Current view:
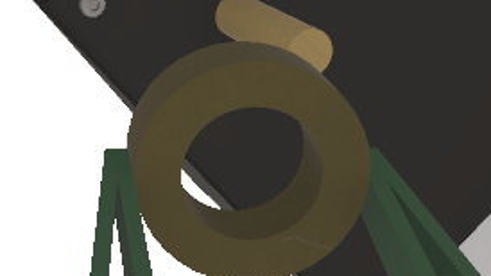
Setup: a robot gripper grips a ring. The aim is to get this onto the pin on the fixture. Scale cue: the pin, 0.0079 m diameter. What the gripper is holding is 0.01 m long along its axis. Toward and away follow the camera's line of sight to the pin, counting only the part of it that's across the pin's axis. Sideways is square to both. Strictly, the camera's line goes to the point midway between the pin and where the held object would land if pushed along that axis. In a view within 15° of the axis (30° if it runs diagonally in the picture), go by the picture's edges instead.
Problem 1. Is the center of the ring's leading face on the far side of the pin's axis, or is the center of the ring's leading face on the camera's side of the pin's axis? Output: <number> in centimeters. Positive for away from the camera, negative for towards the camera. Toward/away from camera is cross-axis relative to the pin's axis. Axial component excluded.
-1.07
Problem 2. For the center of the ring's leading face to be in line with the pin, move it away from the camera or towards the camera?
Away
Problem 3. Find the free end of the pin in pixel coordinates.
(309, 53)
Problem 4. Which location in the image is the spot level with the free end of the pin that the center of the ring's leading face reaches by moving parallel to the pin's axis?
(197, 118)
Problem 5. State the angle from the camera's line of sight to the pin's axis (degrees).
34°
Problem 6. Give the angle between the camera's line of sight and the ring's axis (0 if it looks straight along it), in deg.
24°
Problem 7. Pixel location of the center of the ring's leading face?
(237, 148)
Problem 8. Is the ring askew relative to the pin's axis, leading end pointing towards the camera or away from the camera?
Away
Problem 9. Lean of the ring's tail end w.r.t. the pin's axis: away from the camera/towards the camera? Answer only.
Towards
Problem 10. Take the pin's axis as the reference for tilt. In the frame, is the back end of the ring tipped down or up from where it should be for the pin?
down
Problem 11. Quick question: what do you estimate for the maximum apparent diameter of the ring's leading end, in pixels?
225 px
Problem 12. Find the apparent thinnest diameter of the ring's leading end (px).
208 px
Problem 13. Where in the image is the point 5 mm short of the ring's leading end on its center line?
(244, 161)
